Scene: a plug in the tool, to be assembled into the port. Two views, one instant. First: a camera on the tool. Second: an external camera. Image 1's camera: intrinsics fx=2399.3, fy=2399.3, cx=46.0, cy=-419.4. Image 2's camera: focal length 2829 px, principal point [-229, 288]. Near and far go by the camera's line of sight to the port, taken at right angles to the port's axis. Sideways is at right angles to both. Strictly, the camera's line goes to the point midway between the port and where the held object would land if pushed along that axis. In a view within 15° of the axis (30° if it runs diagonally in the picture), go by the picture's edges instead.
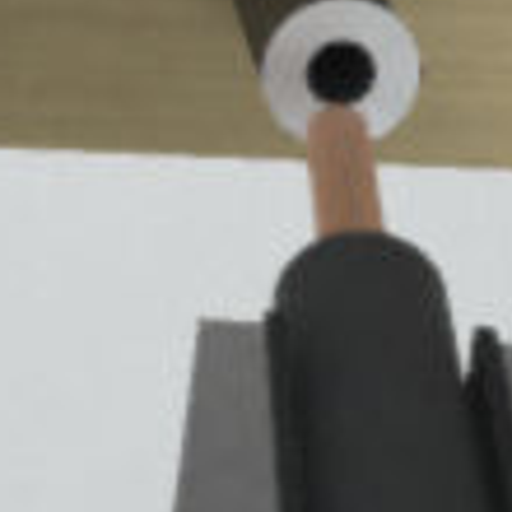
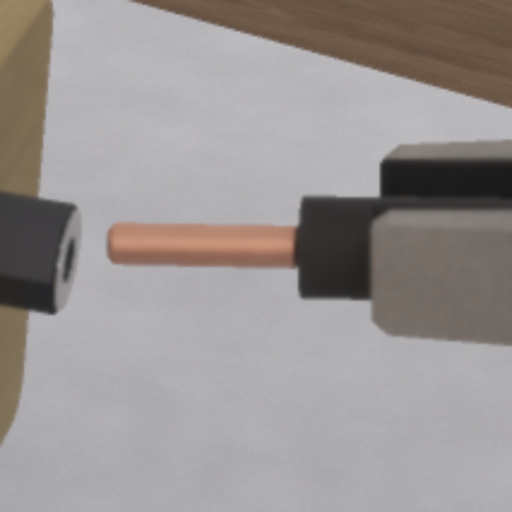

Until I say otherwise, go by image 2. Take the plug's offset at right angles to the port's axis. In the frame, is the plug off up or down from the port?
up
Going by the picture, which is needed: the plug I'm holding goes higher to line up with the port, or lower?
lower
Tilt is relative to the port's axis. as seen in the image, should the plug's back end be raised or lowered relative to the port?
it should be lowered.
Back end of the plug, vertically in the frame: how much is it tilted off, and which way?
8.9°, up
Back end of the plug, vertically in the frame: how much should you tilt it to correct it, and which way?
8.9°, down
